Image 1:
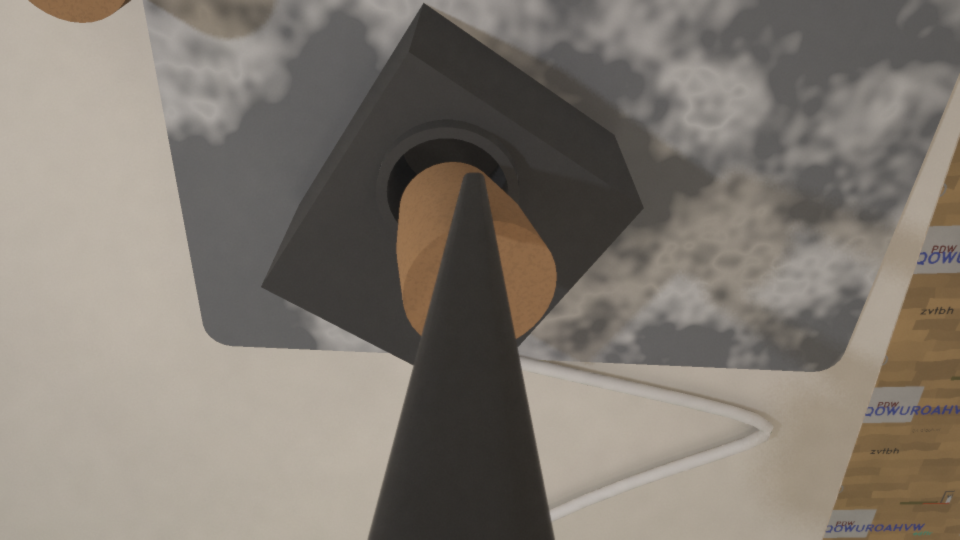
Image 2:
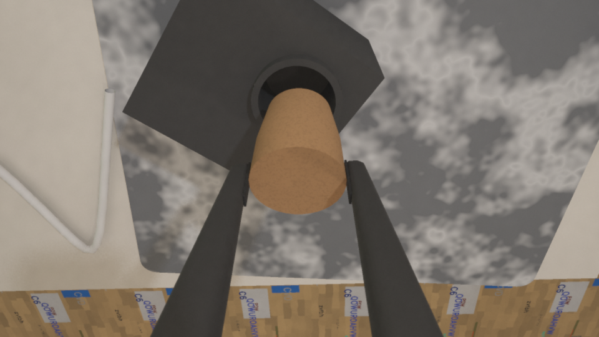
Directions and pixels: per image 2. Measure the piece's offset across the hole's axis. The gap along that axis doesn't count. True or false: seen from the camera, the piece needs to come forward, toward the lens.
True
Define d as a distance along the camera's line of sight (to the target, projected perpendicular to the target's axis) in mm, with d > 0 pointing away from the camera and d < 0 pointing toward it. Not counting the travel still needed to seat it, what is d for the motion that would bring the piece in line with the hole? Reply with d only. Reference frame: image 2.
-1
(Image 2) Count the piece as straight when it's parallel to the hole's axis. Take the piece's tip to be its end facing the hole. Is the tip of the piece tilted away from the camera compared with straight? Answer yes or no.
no
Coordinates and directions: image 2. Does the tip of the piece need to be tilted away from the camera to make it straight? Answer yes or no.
yes
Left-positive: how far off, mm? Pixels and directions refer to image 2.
-1 mm
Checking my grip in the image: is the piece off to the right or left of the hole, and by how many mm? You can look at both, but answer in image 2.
Right, 1 mm
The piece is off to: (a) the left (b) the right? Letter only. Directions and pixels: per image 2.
b
